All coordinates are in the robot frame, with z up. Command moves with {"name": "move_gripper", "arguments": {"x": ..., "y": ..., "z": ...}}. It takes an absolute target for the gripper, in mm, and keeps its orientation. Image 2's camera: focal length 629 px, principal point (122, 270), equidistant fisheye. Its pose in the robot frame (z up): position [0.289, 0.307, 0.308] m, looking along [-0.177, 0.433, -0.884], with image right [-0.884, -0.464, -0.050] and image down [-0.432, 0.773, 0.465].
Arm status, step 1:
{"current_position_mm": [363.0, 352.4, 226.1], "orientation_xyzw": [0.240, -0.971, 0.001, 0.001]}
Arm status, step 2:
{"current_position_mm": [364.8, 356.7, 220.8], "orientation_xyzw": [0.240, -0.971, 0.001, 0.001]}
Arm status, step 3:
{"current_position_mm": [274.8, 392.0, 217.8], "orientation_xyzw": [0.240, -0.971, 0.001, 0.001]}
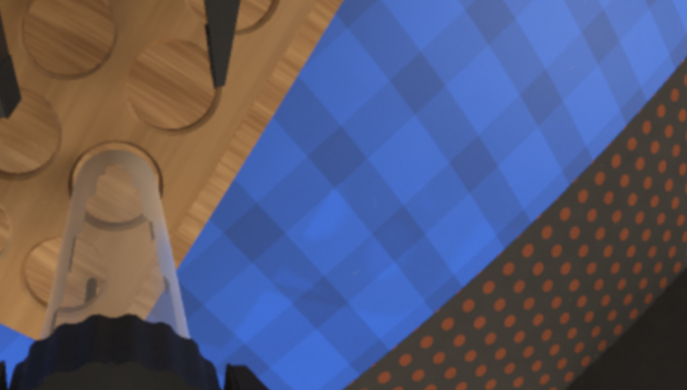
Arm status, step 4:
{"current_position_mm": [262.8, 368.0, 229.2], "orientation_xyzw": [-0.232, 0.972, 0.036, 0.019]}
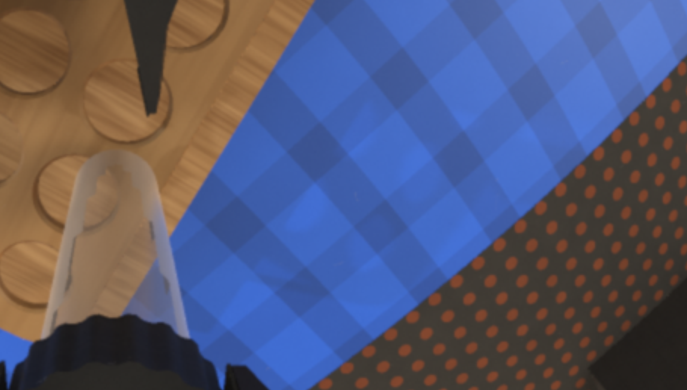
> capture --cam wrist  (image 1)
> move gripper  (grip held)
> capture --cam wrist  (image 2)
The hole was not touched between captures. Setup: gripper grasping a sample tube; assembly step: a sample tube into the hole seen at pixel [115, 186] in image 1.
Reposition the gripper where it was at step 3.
{"name": "move_gripper", "arguments": {"x": 274.8, "y": 392.0, "z": 217.8}}
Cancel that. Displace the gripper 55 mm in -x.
{"name": "move_gripper", "arguments": {"x": 207.8, "y": 368.0, "z": 229.2}}
